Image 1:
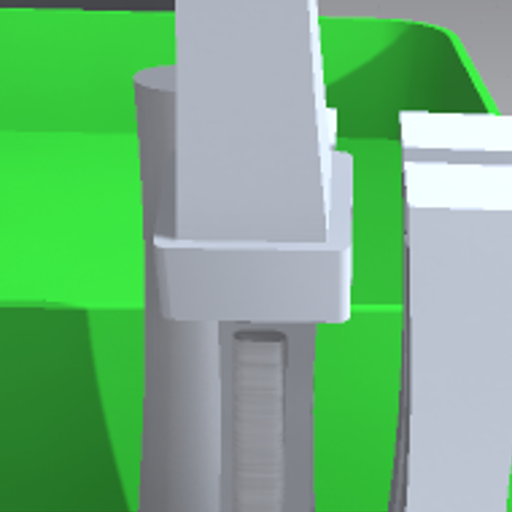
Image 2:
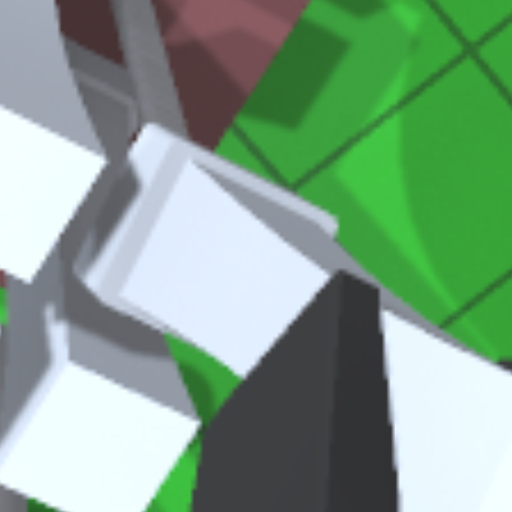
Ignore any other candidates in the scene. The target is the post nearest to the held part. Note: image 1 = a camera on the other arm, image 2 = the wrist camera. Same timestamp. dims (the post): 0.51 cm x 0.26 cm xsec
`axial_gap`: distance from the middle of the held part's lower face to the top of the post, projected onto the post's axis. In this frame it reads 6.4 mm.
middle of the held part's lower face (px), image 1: (259, 271)
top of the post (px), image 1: (259, 335)
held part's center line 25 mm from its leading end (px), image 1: (248, 28)
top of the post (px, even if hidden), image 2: (181, 198)
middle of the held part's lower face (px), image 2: (189, 235)
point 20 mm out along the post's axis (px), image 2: (210, 317)
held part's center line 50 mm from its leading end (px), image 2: (426, 418)
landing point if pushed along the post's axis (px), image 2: (181, 199)
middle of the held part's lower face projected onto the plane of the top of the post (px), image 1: (259, 335)
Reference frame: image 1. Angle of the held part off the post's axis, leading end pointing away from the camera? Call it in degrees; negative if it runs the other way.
17.5
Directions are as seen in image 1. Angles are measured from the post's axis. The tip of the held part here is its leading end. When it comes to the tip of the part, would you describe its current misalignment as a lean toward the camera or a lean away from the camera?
Away
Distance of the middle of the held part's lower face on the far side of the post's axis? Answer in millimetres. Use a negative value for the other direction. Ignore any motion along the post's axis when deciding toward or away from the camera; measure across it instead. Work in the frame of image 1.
0.1
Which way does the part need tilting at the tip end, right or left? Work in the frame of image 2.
Right
